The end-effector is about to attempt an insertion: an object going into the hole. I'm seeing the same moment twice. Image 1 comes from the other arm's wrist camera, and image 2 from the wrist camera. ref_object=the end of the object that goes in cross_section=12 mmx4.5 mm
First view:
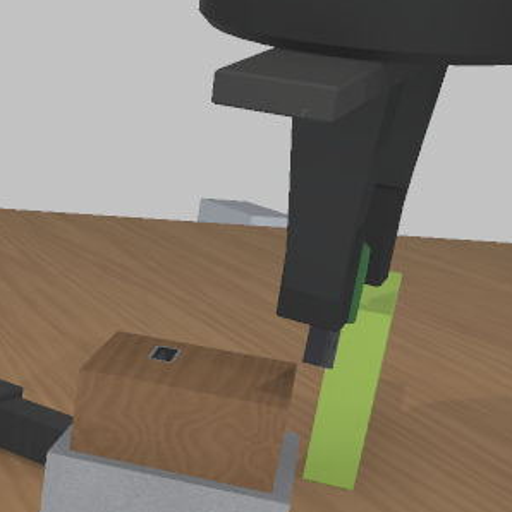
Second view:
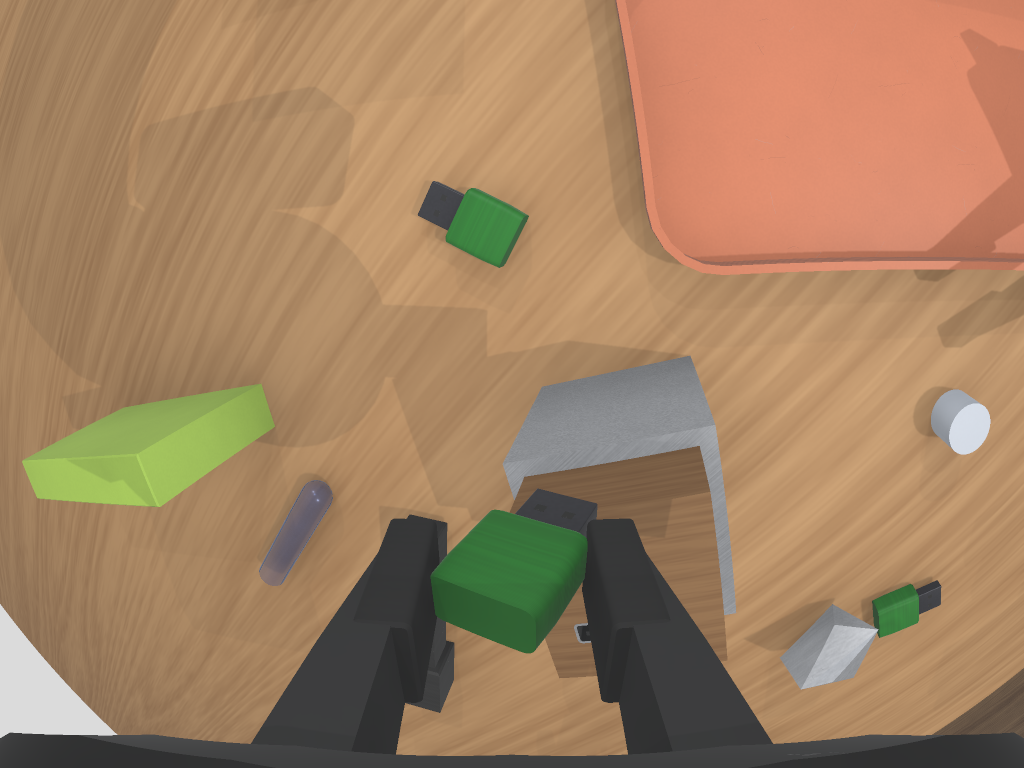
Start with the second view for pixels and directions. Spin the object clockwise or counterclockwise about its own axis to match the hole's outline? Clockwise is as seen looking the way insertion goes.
Counterclockwise
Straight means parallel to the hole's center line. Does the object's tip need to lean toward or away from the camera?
It needs to lean away from the camera.
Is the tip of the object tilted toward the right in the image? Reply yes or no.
yes
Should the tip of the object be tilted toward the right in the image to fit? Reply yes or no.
no
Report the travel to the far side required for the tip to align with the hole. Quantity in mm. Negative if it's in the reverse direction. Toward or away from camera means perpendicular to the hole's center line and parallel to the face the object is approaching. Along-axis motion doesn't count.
34.9
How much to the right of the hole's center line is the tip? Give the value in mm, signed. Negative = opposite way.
-11.8
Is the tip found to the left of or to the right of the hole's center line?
Left
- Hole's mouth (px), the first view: (164, 353)
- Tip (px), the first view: (317, 365)
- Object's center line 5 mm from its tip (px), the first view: (322, 345)
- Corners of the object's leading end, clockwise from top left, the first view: (301, 362), (320, 365), (332, 369), (314, 366)
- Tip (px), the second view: (566, 505)
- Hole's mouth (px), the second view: (606, 631)
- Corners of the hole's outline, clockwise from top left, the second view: (576, 626), (632, 620), (635, 636), (580, 641)
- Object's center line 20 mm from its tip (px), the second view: (515, 570)
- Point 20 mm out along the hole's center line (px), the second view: (597, 700)
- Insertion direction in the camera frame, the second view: [0.22, -0.32, 0.92]
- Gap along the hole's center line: 4.0 mm
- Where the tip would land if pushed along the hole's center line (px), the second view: (569, 494)
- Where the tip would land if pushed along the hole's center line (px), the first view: (314, 381)
